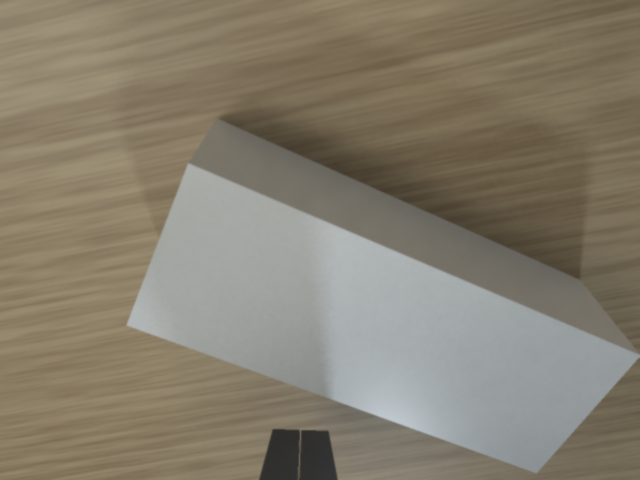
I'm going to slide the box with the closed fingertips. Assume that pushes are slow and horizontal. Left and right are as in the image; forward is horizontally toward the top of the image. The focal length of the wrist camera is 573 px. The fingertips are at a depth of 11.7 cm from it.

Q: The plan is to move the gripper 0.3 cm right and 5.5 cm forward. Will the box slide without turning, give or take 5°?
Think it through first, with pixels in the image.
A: The push goes from (299, 455) to (315, 209).
In the image, it goes mostly up.
The center of mass is at (380, 299). Projected to the push's height, it's at (381, 307).
The push's line passes left of the center of mass.
Pushing up, left of the center of mass, turns it clockwise.
Answer: No.

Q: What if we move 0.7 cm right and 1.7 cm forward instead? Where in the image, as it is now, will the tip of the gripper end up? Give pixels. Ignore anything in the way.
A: (333, 391)

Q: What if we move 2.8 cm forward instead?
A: (297, 342)

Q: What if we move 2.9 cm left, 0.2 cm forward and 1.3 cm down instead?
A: (169, 405)
